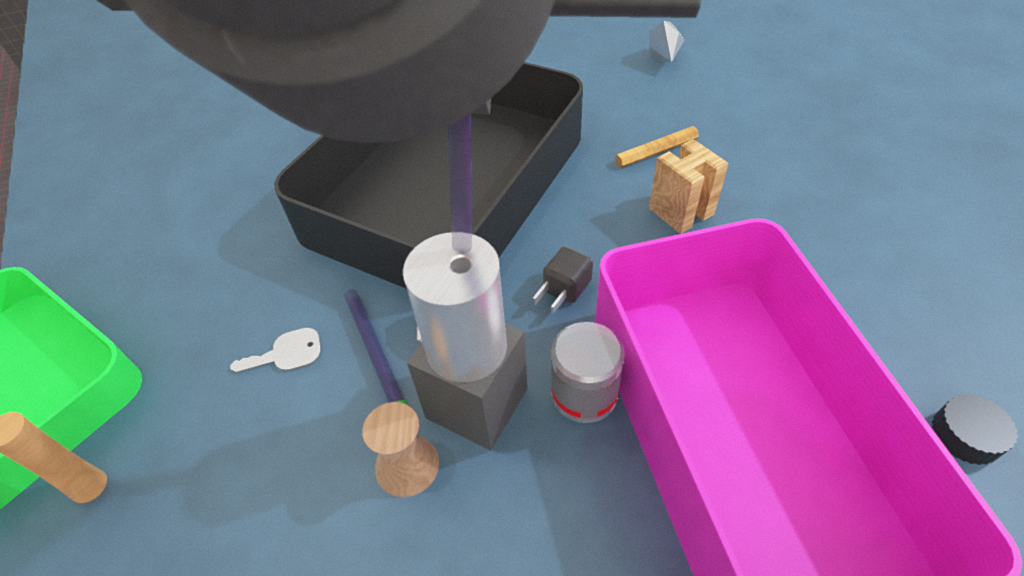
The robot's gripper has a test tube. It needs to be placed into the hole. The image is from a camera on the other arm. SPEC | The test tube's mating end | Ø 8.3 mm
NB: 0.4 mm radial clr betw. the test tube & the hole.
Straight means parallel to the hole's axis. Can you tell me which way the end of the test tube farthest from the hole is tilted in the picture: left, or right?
Right
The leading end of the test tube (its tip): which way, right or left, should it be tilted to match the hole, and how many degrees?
Right, 6°
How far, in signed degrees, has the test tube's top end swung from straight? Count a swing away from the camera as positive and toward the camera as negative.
+10°
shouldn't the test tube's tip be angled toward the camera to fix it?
no
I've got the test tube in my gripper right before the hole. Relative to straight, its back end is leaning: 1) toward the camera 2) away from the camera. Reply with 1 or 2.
2
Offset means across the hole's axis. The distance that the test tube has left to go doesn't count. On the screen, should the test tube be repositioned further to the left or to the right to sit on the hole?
It should be repositioned further to the left.
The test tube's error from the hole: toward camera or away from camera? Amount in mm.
Away from camera, 6.0 mm.
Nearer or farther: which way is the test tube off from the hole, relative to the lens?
Farther
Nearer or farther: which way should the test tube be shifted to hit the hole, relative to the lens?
Nearer
